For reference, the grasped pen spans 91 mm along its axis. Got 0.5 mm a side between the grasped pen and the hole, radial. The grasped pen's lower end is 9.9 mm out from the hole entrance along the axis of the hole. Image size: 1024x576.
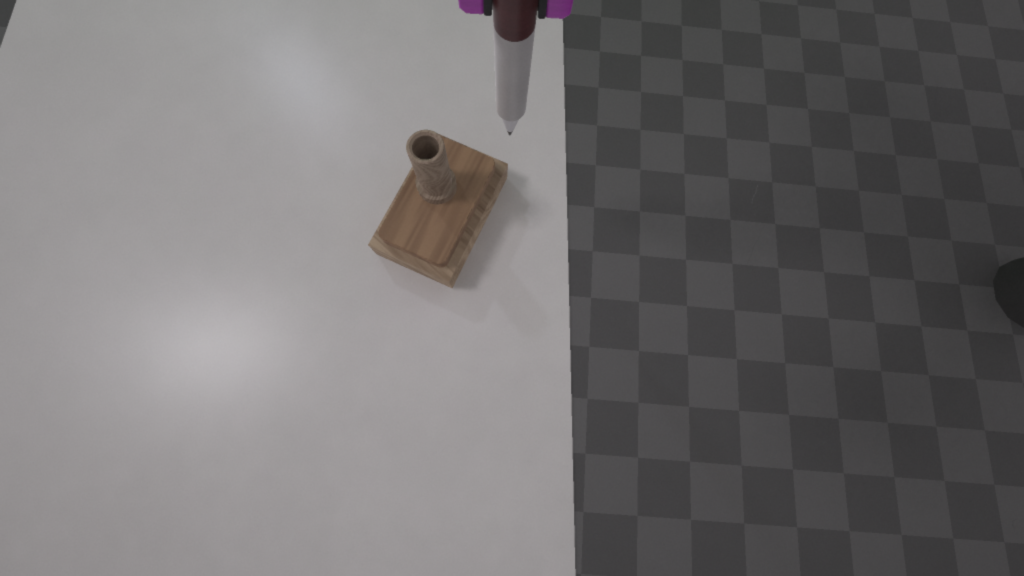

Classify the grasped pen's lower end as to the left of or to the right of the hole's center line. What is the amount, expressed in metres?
0.036 m right
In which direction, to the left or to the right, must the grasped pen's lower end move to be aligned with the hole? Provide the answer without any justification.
Left
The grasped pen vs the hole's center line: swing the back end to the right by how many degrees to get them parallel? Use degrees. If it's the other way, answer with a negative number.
+2
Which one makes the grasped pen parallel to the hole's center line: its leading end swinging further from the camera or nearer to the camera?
Nearer
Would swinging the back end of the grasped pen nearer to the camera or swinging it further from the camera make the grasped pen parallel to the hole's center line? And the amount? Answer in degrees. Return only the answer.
9° further
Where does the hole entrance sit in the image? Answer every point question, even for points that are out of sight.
(425, 146)
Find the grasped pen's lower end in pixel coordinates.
(509, 134)
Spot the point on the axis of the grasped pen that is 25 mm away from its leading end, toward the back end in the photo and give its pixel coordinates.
(511, 101)
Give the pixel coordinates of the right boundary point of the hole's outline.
(438, 144)
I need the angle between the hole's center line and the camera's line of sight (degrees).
33
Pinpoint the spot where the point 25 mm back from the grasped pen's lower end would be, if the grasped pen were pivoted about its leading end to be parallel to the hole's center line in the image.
(512, 91)
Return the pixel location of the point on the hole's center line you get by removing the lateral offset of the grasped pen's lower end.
(421, 132)
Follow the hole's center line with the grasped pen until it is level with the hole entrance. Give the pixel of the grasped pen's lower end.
(509, 147)
